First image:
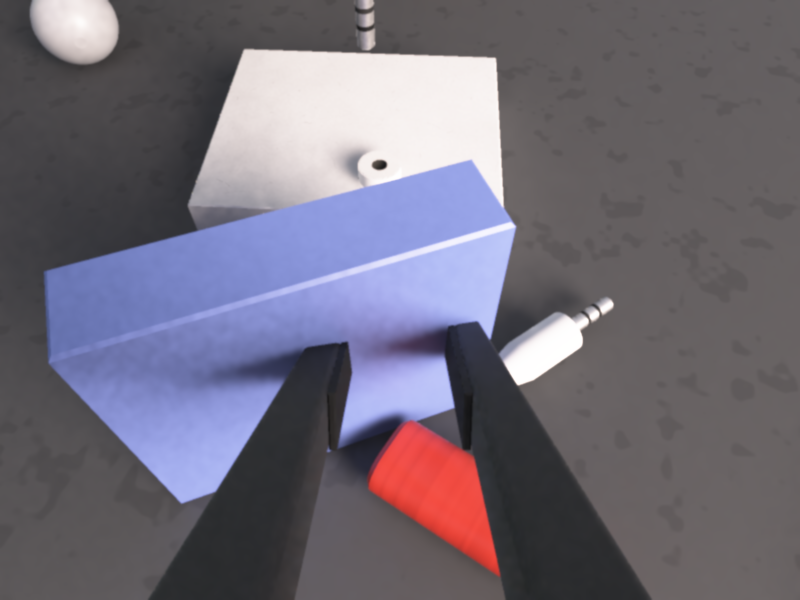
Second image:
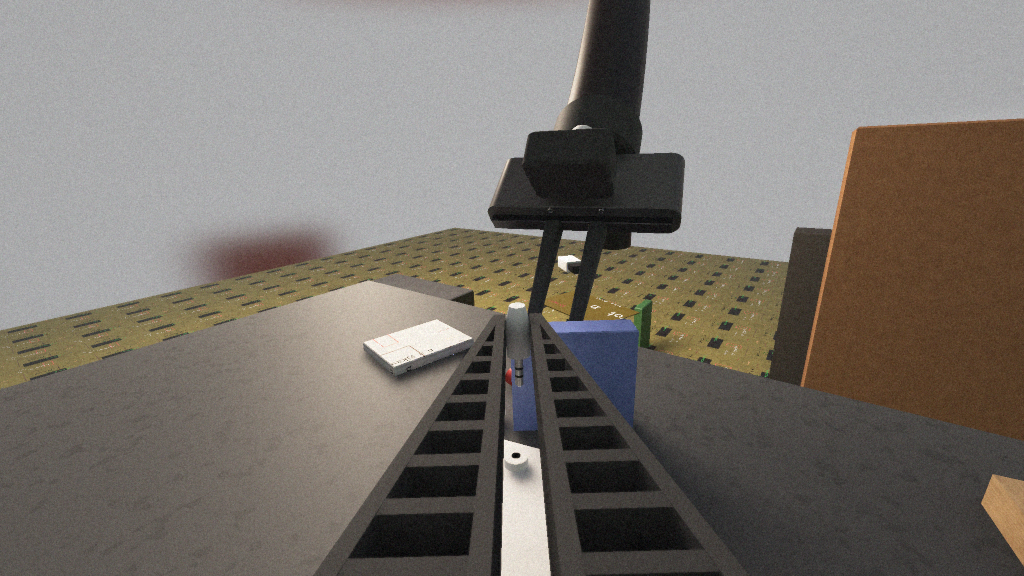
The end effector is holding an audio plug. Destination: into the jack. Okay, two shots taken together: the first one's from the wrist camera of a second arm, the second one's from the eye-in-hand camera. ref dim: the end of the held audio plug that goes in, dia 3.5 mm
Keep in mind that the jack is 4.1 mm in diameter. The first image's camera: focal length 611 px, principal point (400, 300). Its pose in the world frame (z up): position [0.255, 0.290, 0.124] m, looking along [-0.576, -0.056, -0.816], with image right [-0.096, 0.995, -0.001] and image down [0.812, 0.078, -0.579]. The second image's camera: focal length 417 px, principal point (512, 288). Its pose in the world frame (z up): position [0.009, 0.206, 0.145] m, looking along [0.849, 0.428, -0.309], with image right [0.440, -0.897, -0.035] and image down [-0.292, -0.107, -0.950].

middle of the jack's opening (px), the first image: (379, 164)
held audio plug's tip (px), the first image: (366, 46)
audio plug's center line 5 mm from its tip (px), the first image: (364, 22)
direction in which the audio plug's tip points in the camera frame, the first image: [0.00, 0.58, 0.82]
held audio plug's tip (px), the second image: (519, 384)
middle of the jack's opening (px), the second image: (516, 455)
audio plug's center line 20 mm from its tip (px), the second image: (518, 340)
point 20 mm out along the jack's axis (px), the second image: (514, 416)
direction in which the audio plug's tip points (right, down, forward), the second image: [0.03, 0.95, 0.31]
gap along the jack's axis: 33.6 mm
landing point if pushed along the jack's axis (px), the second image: (521, 452)
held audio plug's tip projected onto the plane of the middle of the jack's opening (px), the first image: (372, 172)

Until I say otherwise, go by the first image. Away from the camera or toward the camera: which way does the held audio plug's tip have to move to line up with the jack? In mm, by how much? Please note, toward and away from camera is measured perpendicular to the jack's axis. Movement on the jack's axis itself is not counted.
away, 2.6 mm

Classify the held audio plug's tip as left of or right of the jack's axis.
left

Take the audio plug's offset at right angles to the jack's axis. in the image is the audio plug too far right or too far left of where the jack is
too far left

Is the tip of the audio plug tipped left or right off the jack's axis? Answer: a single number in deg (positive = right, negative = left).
0

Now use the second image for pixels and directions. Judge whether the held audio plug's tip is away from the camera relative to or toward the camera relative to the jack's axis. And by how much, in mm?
away, 1.9 mm

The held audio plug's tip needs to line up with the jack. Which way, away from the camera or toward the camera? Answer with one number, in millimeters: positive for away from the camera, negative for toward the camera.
-1.9
